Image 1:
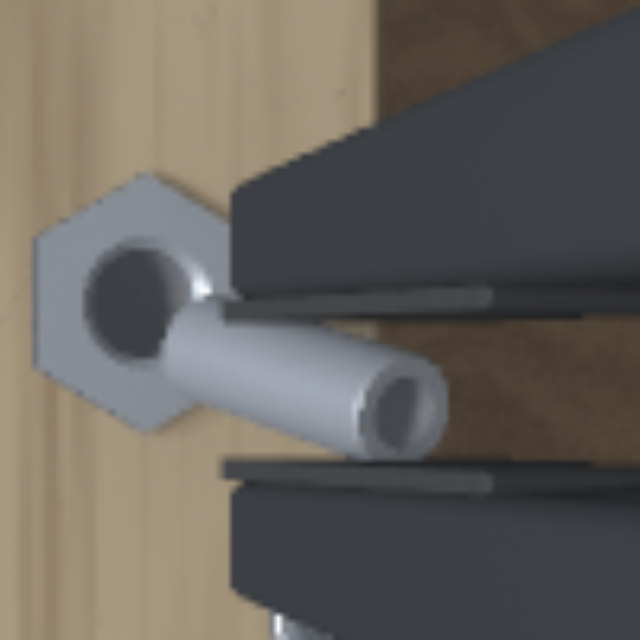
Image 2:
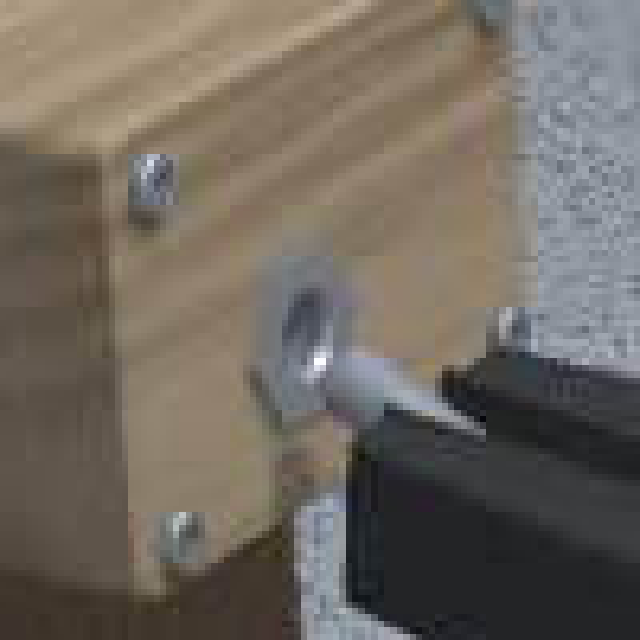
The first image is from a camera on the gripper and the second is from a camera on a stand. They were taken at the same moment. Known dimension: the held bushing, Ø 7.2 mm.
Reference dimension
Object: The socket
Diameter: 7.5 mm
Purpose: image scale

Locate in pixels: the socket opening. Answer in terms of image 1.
(146, 303)

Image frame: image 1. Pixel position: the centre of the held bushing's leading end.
(208, 347)

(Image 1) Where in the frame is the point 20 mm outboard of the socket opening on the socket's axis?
(246, 294)

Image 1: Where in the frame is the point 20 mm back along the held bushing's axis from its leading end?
(401, 412)

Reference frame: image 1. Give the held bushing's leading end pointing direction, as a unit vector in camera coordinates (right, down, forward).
[-0.47, -0.21, 0.86]

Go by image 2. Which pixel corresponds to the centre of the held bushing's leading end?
(350, 381)

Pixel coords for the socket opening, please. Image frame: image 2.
(308, 336)

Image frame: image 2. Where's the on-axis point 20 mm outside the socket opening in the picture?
(490, 374)

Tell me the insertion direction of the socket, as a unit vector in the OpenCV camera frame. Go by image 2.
[-0.87, -0.27, 0.41]

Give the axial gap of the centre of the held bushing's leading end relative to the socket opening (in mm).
6.6 mm

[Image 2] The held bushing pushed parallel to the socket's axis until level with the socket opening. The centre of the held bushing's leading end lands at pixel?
(291, 368)

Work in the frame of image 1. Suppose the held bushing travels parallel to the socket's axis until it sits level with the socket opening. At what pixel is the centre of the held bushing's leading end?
(176, 348)

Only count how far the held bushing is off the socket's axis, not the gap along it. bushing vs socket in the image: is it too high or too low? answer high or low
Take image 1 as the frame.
low

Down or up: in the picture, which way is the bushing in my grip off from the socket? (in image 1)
down

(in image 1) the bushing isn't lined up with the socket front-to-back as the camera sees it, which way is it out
back, away from the camera

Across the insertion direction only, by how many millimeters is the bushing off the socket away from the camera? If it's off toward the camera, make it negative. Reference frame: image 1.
+1.9 mm

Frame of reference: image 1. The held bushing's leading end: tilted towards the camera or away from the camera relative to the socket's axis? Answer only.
Towards

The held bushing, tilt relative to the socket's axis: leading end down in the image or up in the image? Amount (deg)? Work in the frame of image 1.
Up, 13°

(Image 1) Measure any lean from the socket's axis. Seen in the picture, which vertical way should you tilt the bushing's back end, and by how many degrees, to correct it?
Up, 13°

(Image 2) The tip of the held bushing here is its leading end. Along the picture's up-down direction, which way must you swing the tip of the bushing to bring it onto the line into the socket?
Downward
